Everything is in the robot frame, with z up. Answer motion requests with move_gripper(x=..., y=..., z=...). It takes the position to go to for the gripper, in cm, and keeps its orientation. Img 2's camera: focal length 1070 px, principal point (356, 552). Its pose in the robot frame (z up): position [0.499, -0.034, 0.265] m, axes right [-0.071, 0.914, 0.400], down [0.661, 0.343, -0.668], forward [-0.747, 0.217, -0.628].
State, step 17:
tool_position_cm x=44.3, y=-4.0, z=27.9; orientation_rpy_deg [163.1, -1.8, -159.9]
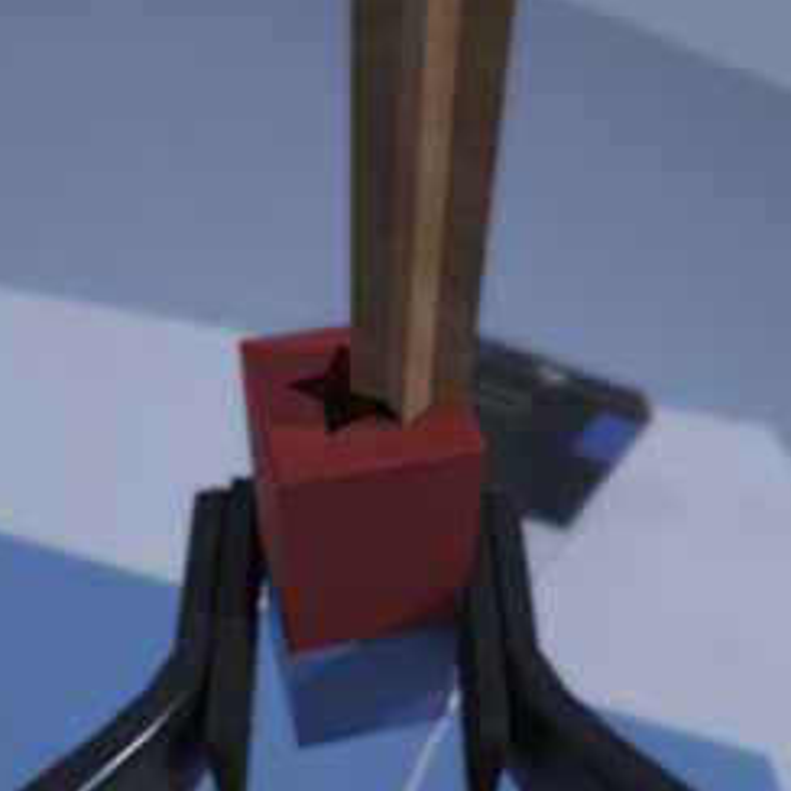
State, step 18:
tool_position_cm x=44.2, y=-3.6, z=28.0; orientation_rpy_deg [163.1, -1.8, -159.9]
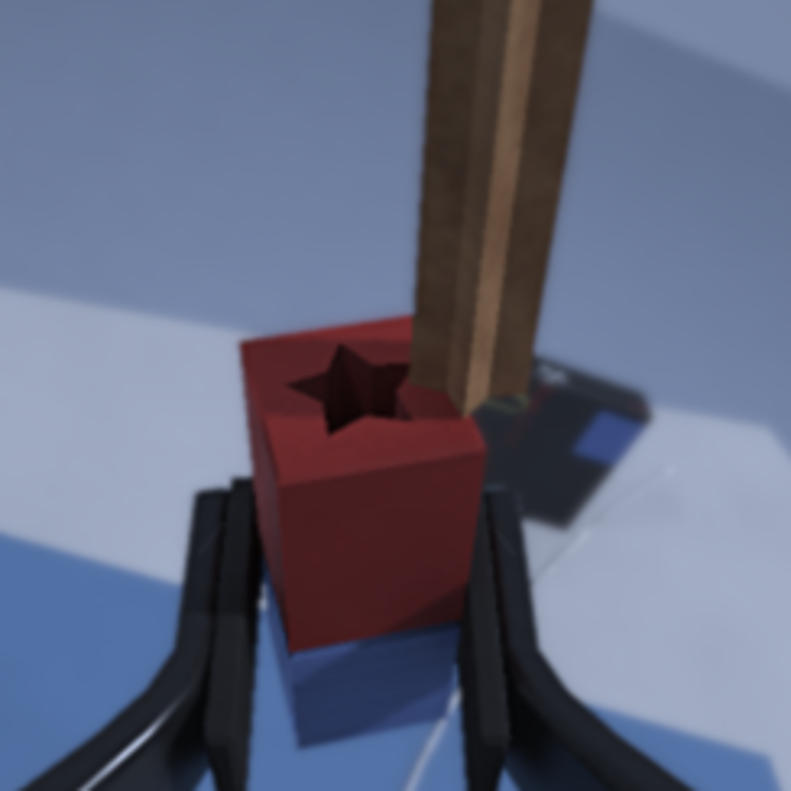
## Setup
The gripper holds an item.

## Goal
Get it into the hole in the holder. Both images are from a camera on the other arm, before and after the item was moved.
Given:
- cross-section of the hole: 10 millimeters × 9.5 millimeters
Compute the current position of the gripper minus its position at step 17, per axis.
x=-0.1, y=0.4, z=0.1
